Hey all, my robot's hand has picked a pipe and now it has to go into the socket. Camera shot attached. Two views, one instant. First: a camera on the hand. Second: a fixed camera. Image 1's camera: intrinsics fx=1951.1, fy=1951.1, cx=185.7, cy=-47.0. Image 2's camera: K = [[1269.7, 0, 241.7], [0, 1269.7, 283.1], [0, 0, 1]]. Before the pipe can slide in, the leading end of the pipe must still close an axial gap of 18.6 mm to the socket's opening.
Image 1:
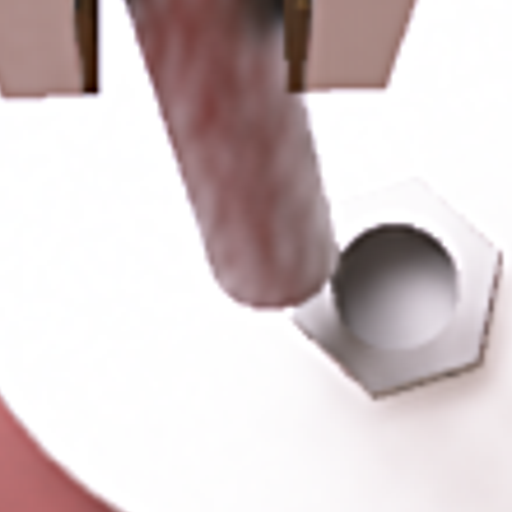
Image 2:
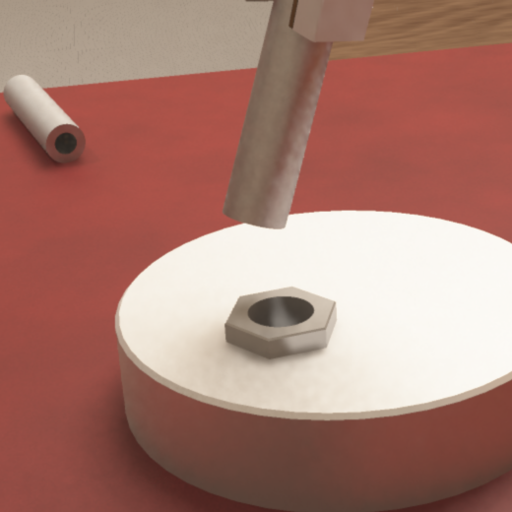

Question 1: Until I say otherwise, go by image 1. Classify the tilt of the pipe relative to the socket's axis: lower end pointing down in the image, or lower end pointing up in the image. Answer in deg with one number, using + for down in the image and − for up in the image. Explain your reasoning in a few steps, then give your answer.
Lower end at [272, 251]
30 mm back along its center line: [234, 108]
If it were straight, that would be at [237, 209]
The difference has a component of 104.0 px up in the image
At about 9.8 px/mm, that's 104.0 / 9.8 = 10.6 mm
Its upper end leans asin(10.6 / 30) = 21° that way, so its lower end points down in the image
Final answer: 21

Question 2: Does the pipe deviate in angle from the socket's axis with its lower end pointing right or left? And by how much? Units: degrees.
right, 1 degree

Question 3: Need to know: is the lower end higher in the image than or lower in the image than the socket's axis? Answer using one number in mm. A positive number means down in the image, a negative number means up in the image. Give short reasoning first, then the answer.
Lower end at [272, 251], socket at [394, 284]
Gap along the axis ≈ 18.6 mm
Pushed straight in, it lands at [289, 273]
Its miss has a component of 13.5 px up in the image
Scale that way ≈ 8.22 px/mm
Offset = 13.5 / 8.22 = 1.6 mm
Final answer: -1.6

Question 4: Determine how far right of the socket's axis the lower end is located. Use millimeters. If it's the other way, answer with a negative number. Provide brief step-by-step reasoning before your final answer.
Lower end at [272, 251], socket at [394, 284]
Gap along the axis ≈ 18.6 mm
Pushed straight in, it lands at [289, 273]
Its miss has a component of 105.0 px left
Scale that way ≈ 8.17 px/mm
Offset = 105.0 / 8.17 = 12.9 mm
Final answer: -12.9
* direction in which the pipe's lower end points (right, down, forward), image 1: [0.16, 0.61, 0.78]
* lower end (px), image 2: [253, 219]
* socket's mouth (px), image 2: [280, 311]
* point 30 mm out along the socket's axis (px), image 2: [274, 191]
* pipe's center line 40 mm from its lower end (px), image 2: [295, 51]
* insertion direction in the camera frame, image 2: [0.06, 0.90, 0.44]
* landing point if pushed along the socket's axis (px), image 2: [258, 289]

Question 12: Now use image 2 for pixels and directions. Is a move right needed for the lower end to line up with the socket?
yes
